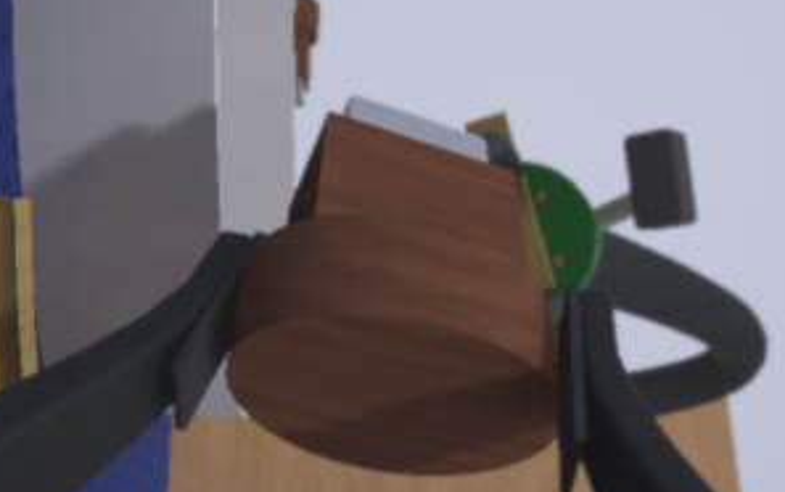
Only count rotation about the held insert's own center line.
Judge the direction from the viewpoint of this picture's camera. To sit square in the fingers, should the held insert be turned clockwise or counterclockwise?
Counterclockwise
